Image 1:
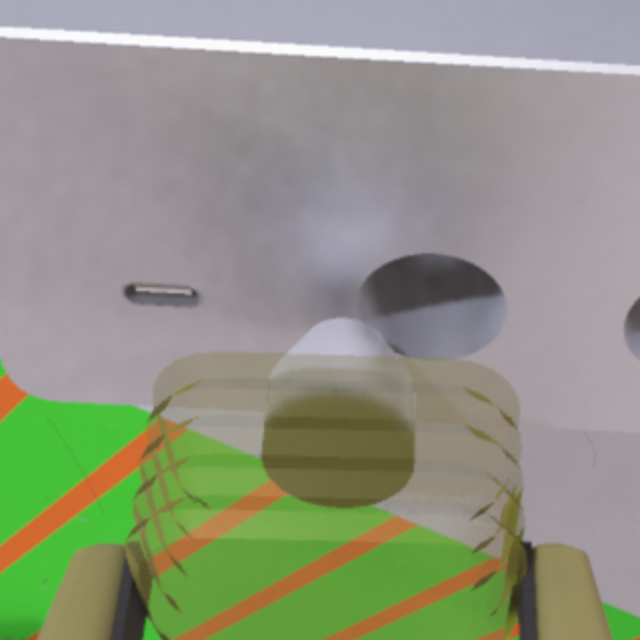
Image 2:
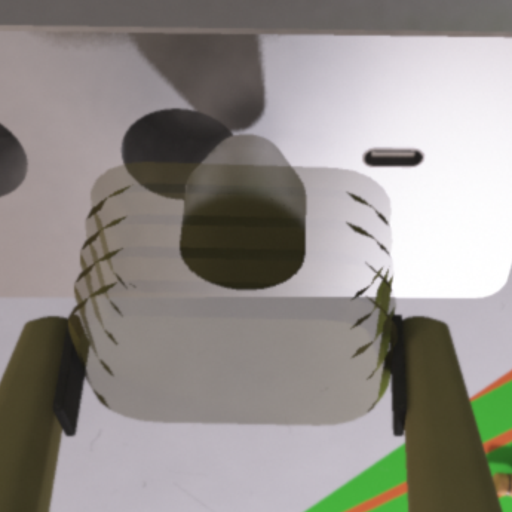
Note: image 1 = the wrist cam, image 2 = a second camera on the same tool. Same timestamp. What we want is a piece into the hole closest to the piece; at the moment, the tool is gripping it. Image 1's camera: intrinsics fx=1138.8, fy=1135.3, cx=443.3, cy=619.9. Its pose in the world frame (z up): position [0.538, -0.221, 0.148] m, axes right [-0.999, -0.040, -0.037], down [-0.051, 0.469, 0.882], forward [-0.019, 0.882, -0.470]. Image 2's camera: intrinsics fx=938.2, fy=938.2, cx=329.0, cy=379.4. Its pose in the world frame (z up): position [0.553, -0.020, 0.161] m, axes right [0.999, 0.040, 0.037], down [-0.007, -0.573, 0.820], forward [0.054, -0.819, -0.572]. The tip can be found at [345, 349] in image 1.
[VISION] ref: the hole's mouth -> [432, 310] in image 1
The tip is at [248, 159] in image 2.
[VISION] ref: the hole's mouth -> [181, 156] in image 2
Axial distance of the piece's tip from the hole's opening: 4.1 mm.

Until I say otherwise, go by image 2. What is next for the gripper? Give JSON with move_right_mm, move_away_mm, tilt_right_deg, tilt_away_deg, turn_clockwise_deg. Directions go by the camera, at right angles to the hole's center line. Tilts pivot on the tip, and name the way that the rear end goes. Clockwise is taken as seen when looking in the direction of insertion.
{"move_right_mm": -9.9, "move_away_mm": 4.1, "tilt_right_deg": 2, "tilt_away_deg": -4, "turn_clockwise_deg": 0}
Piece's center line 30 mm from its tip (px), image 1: [332, 553]
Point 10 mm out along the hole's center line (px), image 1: [428, 375]
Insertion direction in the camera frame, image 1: [0.04, -0.88, 0.47]
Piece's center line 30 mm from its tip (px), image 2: [238, 327]
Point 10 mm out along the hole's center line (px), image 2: [178, 203]
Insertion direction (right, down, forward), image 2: [-0.04, -0.82, 0.57]
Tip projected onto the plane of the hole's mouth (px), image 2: [248, 140]
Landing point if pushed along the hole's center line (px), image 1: [347, 323]

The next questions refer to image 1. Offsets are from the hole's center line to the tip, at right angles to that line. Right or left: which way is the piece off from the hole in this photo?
It's off to the left.

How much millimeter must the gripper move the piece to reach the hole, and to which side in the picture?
10.0 mm to the right
